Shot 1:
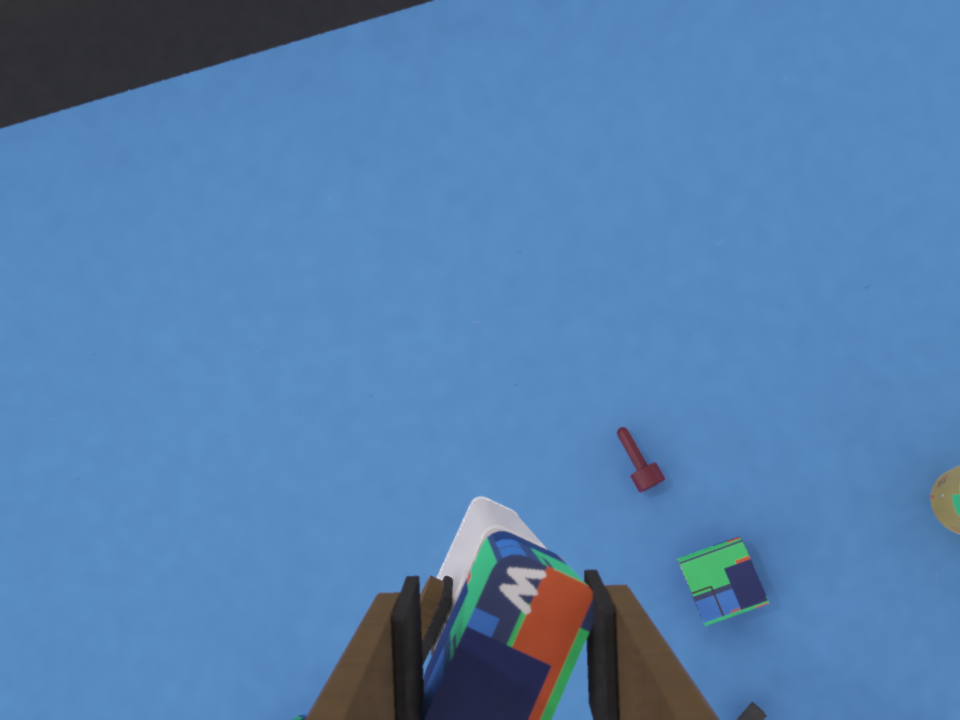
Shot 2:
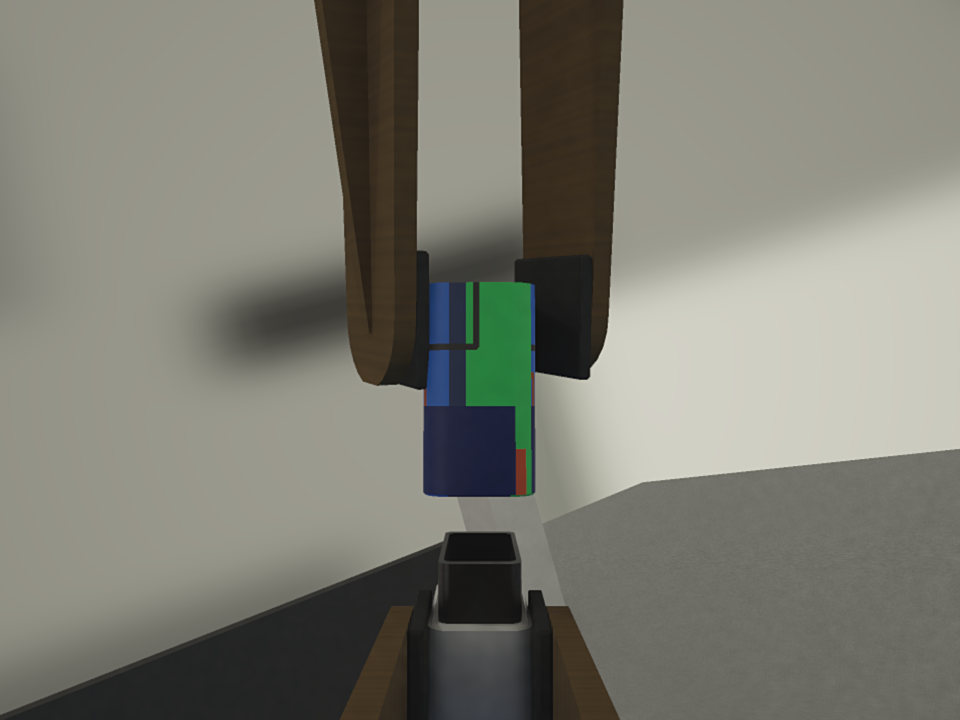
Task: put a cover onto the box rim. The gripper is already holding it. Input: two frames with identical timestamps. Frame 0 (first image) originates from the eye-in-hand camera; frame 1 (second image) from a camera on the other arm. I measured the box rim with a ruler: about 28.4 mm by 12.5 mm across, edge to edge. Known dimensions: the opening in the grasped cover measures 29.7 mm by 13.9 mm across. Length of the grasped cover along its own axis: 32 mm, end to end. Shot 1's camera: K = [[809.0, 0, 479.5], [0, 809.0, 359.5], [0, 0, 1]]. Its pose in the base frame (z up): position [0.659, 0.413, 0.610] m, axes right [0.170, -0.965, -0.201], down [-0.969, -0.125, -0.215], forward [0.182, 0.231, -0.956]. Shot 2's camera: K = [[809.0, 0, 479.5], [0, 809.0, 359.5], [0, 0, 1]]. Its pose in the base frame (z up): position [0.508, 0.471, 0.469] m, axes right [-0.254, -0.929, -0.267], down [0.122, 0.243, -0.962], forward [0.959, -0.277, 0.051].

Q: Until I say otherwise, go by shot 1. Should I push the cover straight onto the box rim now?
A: Yes. It's lined up and straight, so push it straight on.

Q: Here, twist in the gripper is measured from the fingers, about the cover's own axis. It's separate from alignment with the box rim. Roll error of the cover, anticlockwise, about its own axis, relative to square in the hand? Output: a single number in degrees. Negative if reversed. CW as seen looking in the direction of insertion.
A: -27
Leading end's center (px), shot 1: [496, 624]
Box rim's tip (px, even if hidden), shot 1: [493, 614]
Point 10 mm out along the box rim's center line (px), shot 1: [496, 625]
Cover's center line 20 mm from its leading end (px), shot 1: [503, 652]
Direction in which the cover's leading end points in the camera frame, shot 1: [-0.04, 0.10, 0.99]
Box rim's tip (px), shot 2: [479, 545]
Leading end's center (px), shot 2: [479, 485]
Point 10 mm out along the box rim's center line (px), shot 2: [479, 485]
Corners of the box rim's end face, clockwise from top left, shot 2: [445, 531], [514, 531], [522, 563], [437, 563]
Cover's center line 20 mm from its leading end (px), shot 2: [479, 364]
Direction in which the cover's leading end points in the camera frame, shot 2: [0.00, 1.00, -0.04]
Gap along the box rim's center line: 10.0 mm
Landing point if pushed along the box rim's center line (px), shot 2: [479, 545]
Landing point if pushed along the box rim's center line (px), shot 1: [493, 613]
